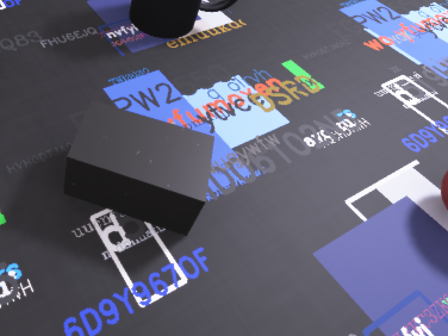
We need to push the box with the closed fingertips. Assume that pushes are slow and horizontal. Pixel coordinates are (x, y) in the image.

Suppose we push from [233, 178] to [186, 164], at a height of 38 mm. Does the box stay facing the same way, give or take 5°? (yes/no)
yes

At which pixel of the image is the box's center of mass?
[137, 165]

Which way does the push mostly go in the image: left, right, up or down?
left
